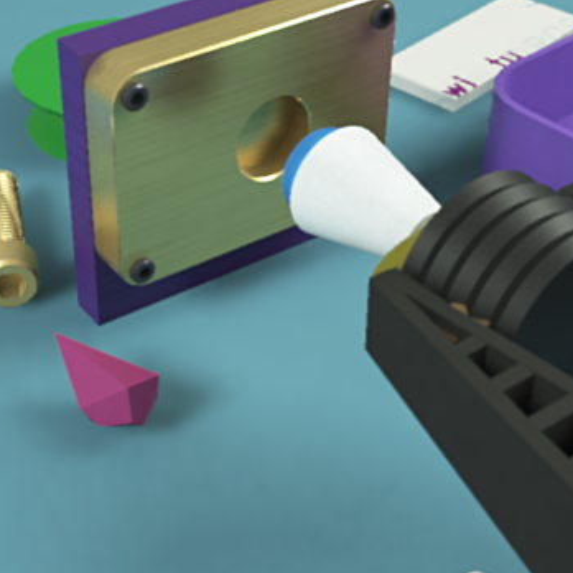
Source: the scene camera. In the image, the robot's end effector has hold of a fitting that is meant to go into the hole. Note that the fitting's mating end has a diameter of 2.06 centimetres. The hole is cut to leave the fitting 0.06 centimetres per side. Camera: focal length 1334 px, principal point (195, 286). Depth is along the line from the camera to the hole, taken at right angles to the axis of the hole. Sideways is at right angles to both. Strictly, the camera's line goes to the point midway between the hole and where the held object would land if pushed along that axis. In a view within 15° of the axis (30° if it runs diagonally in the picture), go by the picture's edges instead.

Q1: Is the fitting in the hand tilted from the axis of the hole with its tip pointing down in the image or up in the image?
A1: down
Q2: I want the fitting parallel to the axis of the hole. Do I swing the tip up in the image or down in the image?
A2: up
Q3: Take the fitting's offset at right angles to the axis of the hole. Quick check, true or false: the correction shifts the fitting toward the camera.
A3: False
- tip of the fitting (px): (316, 169)
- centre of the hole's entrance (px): (274, 138)
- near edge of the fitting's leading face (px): (292, 151)
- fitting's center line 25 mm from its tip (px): (392, 217)
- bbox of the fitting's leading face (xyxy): [282, 128, 350, 208]
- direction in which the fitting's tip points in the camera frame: [-0.58, -0.46, 0.67]
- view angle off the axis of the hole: 47°
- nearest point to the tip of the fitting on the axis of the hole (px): (341, 187)
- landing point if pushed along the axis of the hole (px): (248, 119)
